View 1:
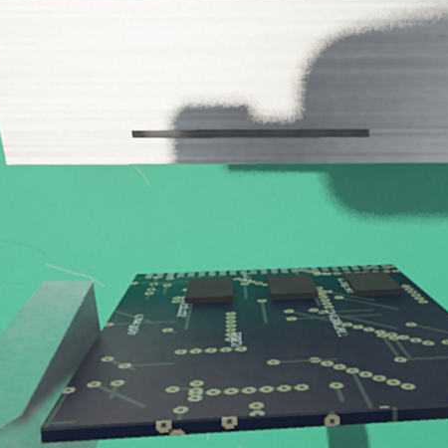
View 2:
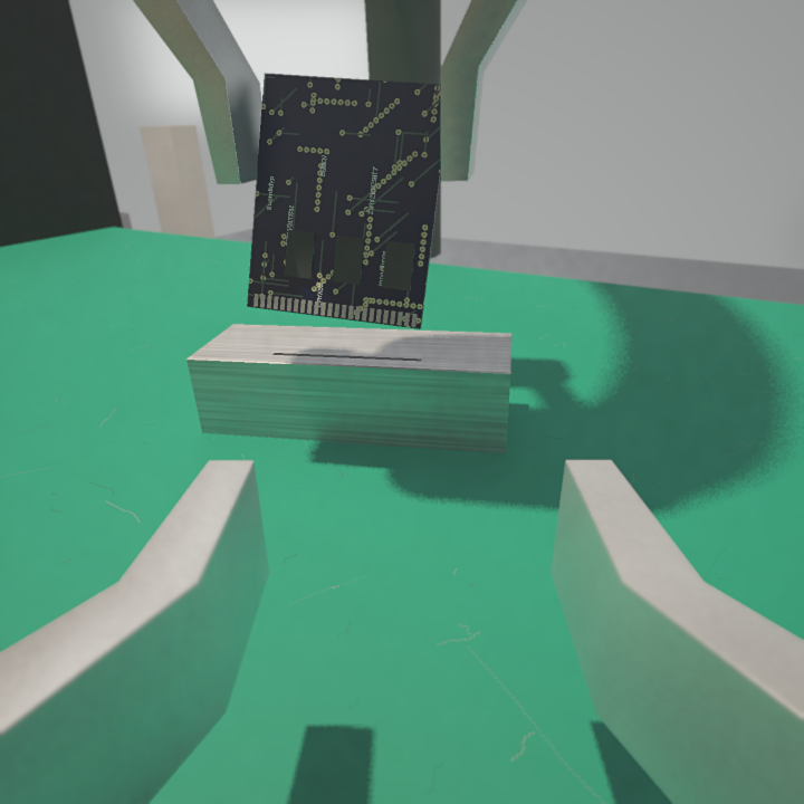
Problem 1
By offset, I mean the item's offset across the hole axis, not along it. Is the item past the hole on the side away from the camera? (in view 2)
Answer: No

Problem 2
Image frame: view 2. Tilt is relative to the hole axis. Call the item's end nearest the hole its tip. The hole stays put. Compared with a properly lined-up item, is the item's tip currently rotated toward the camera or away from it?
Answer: The tip is rotated 15.3° toward the camera.

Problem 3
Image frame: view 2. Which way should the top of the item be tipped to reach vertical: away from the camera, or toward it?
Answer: toward

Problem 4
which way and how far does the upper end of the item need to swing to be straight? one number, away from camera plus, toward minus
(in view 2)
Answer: -15.3°

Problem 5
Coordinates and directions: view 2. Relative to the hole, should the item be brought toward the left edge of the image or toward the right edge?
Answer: It should be brought toward the right edge.

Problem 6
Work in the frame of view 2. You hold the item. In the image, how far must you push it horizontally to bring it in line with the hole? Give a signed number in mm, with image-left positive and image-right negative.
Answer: -3 mm

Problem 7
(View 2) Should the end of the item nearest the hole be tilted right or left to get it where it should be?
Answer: right

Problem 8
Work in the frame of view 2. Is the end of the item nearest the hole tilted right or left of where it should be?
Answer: left
